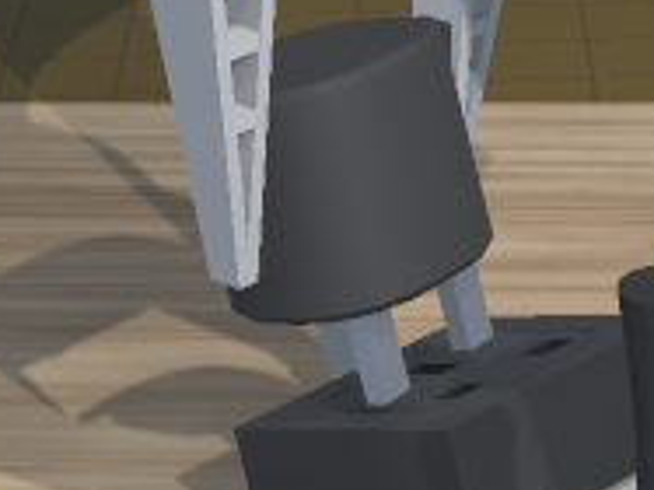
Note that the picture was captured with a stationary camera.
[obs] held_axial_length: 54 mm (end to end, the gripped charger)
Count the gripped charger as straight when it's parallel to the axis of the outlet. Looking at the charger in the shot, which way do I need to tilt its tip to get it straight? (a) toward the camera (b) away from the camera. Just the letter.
a
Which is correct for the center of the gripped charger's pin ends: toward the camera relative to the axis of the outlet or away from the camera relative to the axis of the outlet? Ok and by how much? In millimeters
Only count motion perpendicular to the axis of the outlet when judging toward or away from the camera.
Unclear from this view: probably between 5 mm toward and 6 mm away. A closer look or another angle would help.
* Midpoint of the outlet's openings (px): [462, 368]
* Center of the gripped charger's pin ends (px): [388, 370]
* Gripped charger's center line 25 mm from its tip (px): [351, 227]
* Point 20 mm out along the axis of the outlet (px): [435, 252]
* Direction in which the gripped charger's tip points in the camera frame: [0.23, 0.95, 0.18]
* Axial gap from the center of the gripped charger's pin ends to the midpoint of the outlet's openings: 3 mm
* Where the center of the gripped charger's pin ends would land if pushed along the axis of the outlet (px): [393, 390]
